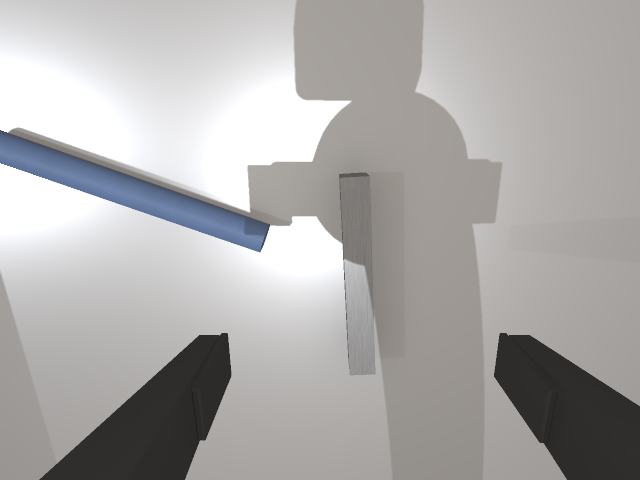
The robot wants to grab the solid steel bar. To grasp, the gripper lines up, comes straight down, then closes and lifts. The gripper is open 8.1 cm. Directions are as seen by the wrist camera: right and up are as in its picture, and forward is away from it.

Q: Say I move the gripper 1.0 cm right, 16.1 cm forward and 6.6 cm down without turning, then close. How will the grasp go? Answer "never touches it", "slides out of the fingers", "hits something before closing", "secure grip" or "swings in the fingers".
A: never touches it
